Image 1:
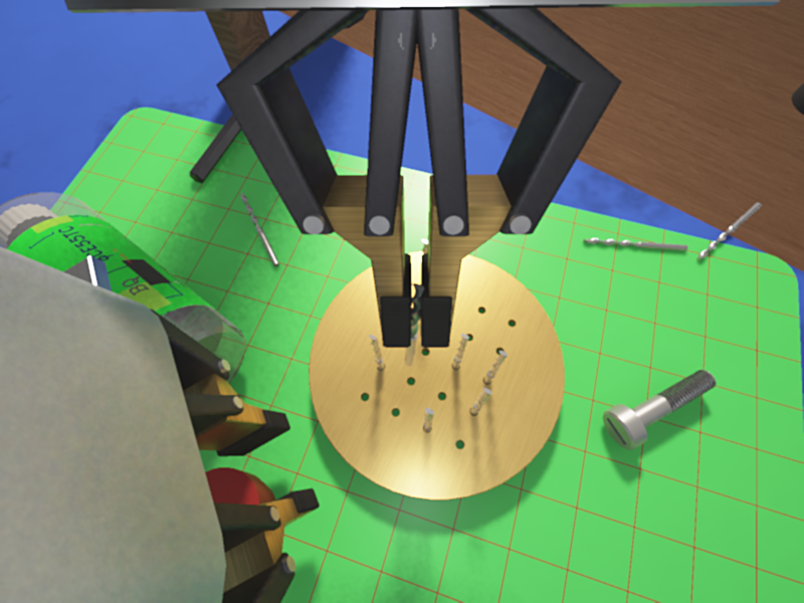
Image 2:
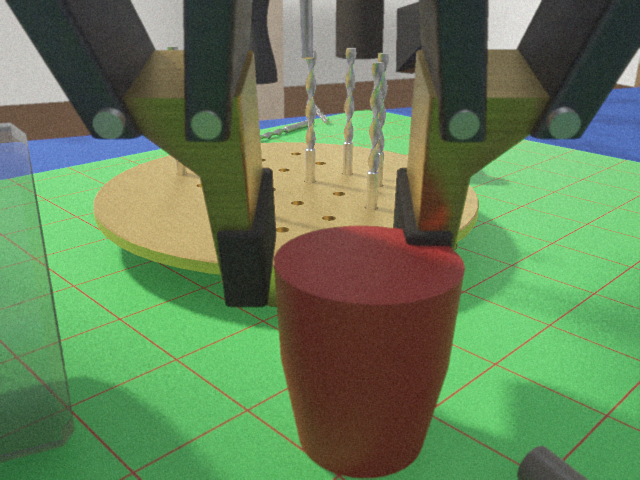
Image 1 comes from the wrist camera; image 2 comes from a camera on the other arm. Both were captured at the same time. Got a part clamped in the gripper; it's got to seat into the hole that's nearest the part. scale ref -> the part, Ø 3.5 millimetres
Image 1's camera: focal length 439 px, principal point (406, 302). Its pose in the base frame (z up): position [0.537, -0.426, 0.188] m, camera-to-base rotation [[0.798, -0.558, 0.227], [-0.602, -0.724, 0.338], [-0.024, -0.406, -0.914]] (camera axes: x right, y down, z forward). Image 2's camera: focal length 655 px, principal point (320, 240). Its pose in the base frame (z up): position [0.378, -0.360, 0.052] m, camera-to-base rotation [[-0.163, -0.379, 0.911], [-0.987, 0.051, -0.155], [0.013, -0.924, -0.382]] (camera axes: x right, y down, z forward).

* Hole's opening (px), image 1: (411, 381)
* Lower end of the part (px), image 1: (408, 362)
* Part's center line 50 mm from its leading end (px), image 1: (417, 297)
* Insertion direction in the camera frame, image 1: [0.02, 0.41, 0.91]
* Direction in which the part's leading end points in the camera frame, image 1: [-0.04, 0.47, 0.88]
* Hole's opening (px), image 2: (297, 203)
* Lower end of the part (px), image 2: (307, 58)
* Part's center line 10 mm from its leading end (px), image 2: (306, 20)
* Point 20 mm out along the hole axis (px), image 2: (297, 138)
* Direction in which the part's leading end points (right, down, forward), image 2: [0.03, 0.95, 0.30]
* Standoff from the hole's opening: 42.7 mm
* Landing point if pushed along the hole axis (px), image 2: (306, 204)
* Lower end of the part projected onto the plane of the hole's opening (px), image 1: (410, 388)

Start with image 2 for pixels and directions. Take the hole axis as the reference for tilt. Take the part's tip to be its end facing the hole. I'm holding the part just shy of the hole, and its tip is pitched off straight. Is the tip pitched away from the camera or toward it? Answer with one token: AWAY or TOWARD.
TOWARD

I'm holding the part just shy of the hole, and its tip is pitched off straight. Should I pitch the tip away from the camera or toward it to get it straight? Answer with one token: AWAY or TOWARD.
AWAY

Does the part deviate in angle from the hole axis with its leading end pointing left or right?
Right

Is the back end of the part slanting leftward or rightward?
It slants leftward.

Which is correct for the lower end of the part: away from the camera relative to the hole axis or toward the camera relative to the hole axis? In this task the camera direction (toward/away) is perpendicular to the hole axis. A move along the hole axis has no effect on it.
Toward
